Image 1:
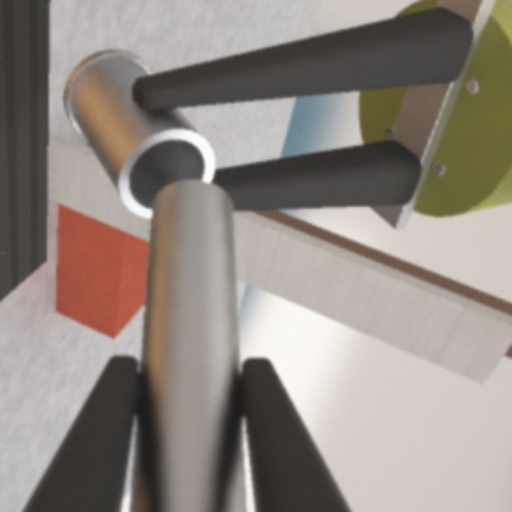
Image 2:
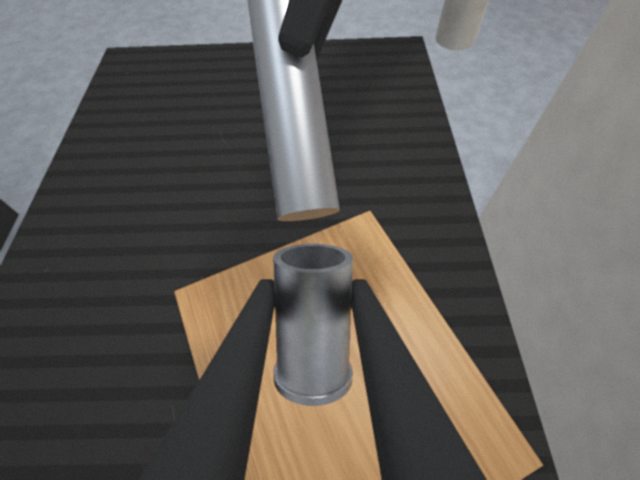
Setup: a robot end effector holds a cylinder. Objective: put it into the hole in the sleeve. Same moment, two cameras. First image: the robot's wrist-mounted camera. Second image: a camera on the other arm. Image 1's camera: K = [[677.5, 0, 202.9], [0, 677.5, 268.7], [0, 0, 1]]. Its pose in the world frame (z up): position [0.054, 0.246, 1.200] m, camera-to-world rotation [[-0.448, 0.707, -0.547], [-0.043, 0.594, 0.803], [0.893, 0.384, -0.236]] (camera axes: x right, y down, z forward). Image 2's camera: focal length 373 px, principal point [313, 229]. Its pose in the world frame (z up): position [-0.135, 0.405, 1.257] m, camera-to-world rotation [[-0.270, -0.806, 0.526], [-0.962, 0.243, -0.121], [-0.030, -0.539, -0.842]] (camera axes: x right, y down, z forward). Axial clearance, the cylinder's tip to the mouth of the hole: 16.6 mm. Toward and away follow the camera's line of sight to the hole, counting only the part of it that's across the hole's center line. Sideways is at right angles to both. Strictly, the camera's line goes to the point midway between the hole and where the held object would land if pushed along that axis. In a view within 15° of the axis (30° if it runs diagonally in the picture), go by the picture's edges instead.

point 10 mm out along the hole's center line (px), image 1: [181, 194]
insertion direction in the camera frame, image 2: [0.00, 0.96, 0.29]
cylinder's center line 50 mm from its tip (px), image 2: [289, 85]
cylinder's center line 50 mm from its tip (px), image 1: [190, 358]
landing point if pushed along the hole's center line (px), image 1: [170, 180]
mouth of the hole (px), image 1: [167, 175]
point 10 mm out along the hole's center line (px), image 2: [313, 231]
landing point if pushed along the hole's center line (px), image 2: [308, 257]
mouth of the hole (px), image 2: [313, 256]
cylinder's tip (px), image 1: [192, 211]
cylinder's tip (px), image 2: [308, 214]
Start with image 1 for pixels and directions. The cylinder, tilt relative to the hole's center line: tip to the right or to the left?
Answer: right
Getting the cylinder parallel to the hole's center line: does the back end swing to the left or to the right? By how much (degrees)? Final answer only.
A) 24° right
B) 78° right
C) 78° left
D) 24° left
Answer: A
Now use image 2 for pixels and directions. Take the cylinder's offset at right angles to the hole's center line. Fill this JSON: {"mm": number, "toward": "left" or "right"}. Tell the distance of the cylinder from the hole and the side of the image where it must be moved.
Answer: {"mm": 1.6, "toward": "right"}
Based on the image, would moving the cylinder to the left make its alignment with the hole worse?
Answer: Yes
